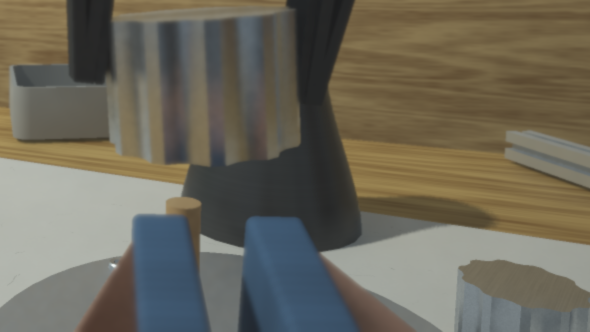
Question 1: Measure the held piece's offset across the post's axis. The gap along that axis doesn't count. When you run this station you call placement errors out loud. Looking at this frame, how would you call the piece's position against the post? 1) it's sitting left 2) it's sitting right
2
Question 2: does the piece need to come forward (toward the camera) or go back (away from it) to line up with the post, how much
back, 25.2 mm
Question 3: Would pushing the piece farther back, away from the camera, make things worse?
No
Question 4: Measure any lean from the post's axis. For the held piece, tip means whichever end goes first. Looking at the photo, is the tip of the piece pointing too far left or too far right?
It's pointing too far right.
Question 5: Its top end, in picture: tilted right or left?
left
